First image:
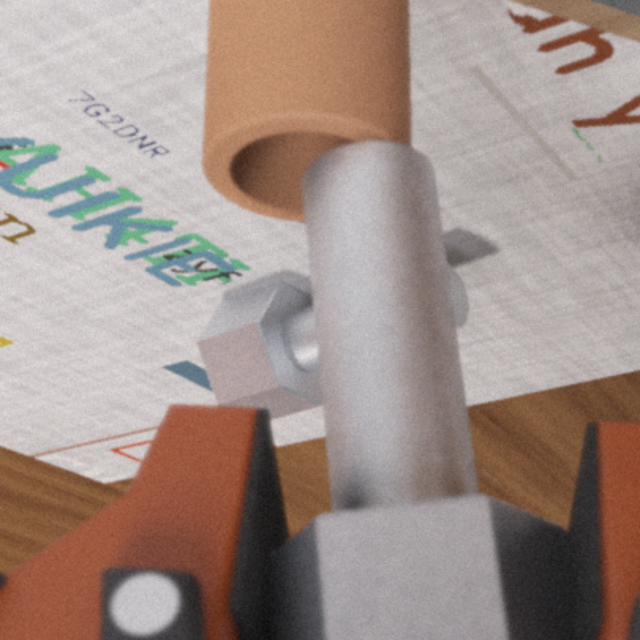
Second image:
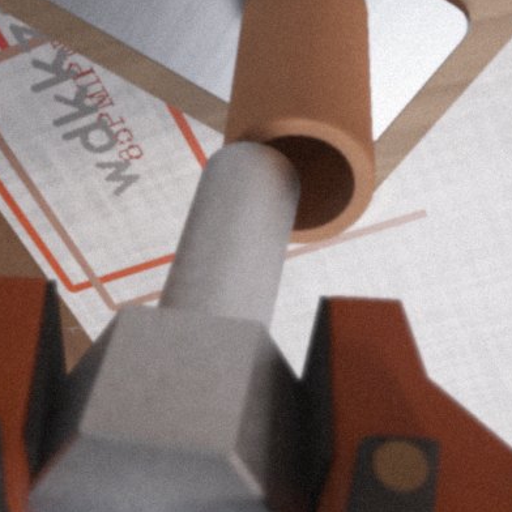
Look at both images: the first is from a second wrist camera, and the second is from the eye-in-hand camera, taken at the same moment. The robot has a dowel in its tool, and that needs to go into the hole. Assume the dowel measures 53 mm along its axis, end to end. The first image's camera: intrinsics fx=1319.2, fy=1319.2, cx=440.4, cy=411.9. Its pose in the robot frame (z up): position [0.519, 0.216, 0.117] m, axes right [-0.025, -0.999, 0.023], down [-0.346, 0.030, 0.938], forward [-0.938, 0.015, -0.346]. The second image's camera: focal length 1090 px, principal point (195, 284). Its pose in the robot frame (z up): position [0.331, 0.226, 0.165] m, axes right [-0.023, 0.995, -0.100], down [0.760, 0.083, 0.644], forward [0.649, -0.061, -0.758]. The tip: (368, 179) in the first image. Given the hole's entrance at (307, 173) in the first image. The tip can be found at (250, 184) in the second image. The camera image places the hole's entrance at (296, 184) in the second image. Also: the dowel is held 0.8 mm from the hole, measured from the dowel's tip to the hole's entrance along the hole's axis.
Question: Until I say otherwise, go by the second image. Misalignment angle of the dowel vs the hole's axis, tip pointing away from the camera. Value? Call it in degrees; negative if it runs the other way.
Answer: -1
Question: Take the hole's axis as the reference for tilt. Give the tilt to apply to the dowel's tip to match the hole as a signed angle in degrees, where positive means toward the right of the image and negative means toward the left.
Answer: -6°
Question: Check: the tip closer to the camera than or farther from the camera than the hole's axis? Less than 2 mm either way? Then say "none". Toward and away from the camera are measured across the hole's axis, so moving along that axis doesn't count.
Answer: none
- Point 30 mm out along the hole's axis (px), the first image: (303, 475)
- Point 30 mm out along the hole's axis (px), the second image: (287, 348)
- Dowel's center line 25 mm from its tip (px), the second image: (213, 318)
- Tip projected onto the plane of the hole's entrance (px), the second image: (250, 180)
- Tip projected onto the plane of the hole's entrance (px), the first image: (368, 172)
